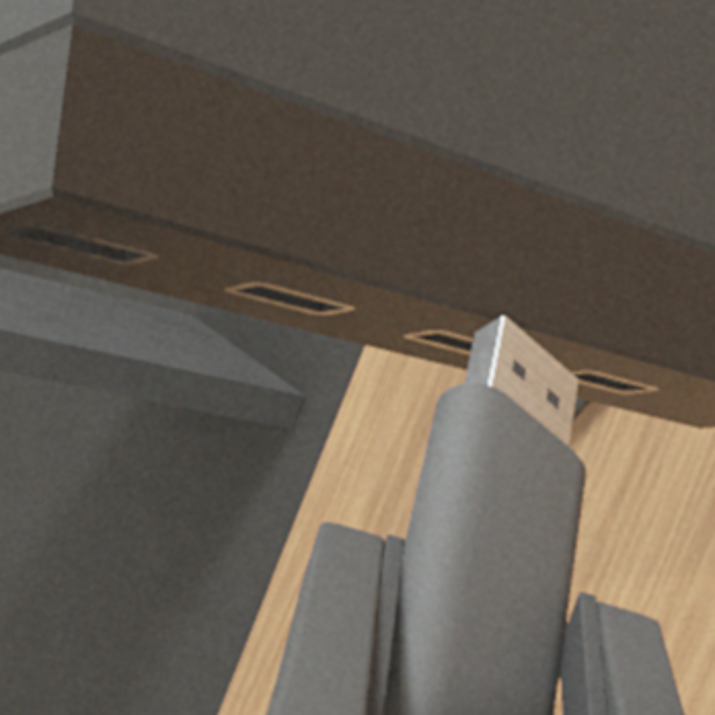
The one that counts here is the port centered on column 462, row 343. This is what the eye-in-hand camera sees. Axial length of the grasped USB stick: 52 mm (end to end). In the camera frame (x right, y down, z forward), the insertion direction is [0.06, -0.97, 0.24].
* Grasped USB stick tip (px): [527, 355]
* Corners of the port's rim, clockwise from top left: [411, 336], [438, 331], [511, 351], [484, 355]
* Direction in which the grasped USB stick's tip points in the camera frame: [0.15, -0.67, 0.73]
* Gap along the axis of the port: 5.4 mm
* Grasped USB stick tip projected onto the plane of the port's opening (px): [530, 306]
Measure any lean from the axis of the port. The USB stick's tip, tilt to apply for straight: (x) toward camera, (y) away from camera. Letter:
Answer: x
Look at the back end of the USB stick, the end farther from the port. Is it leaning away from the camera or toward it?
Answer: Toward it
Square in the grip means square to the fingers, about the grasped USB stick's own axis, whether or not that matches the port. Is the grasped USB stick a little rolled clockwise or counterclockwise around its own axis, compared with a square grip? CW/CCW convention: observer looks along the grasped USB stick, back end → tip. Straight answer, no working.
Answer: Clockwise
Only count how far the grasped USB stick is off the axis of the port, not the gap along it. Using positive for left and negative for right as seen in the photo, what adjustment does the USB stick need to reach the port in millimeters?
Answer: +7.5 mm
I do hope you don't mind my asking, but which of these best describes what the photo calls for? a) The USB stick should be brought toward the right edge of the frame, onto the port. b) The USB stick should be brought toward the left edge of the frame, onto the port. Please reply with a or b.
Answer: b
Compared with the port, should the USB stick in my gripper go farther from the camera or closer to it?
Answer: It should go farther from the camera.
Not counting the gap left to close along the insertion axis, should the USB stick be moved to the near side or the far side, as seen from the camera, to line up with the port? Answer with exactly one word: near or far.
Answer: far
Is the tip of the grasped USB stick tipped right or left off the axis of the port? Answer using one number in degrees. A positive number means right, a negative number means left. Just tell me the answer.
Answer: +5.5
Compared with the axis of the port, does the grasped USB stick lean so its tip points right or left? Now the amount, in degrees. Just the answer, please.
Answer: Right, 5.5°
